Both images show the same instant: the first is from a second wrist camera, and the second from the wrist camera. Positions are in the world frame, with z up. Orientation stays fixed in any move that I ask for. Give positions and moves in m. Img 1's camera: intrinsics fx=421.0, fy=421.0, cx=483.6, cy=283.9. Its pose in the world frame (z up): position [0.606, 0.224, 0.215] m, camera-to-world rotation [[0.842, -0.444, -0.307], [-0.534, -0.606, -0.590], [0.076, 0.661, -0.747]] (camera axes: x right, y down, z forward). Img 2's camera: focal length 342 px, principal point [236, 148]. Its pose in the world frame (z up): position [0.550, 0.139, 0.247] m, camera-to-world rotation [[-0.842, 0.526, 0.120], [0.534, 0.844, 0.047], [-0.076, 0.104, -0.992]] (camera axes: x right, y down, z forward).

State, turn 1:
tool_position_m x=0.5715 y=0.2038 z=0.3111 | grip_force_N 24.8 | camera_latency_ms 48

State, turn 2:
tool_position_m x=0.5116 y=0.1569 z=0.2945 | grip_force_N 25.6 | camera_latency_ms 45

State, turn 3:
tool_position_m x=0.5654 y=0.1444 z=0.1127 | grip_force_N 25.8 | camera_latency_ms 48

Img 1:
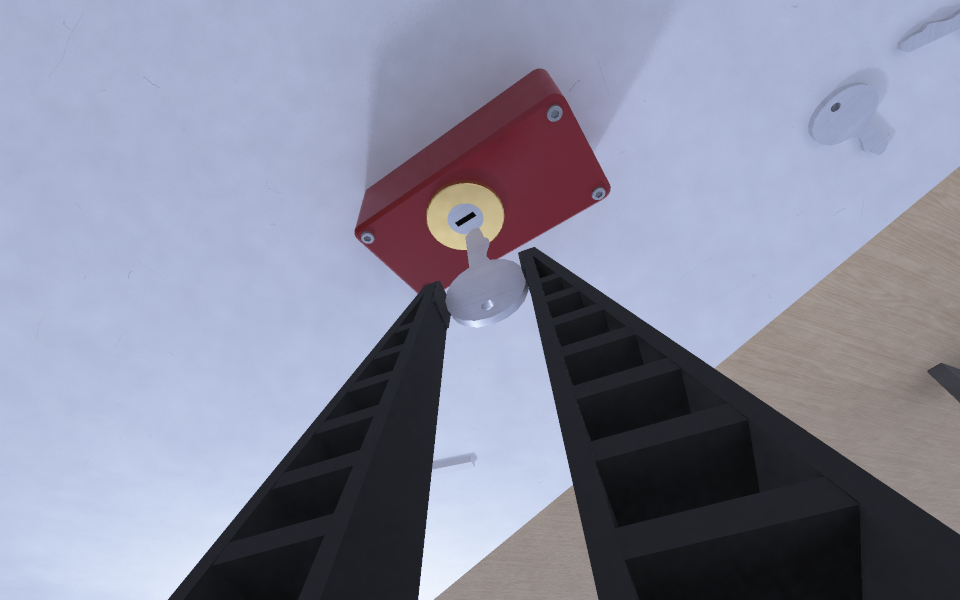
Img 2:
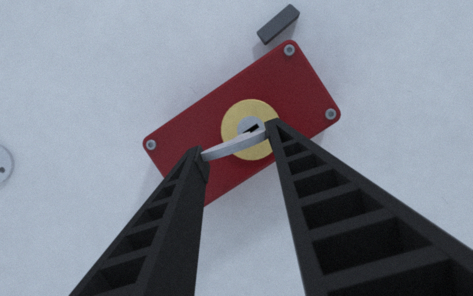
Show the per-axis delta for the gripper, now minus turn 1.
x=-0.0061 y=-0.0594 z=-0.1984
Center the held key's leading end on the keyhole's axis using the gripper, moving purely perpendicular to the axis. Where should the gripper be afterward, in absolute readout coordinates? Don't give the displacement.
x=0.5612 y=0.1445 z=0.1127
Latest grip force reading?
25.8 N
